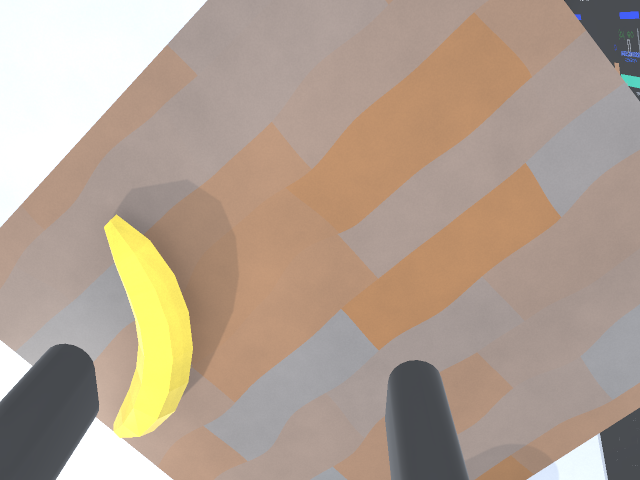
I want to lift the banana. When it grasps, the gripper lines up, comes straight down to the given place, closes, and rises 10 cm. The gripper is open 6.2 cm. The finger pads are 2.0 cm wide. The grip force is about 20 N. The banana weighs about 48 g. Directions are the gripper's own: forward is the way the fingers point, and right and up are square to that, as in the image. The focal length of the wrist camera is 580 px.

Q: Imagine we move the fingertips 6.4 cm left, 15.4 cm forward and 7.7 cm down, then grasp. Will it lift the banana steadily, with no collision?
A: Yes
